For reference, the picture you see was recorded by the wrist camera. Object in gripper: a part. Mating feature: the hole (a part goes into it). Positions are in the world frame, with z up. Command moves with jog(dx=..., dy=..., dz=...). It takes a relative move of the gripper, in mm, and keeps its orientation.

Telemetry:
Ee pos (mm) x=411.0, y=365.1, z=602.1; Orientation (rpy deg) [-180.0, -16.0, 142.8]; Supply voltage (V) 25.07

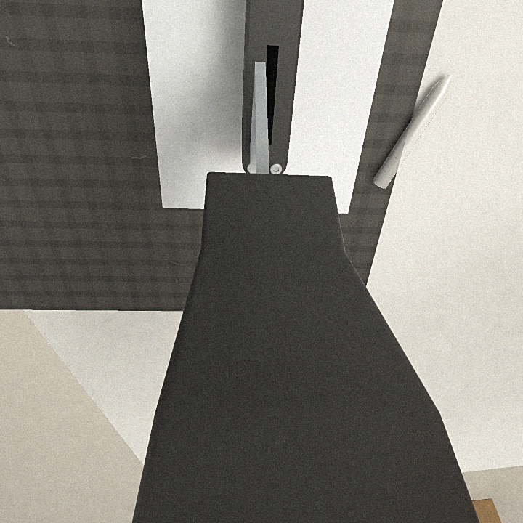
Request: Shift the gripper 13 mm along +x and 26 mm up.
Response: jog(dx=13.0, dy=0.0, dz=26.0)
